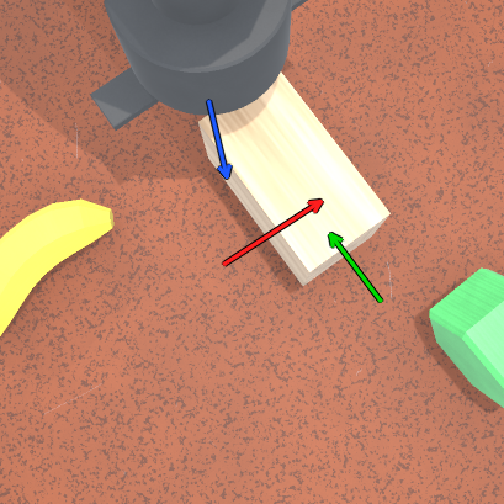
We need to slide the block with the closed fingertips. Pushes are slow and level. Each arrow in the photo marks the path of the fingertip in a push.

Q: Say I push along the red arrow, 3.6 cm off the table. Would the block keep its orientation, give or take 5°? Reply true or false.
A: false
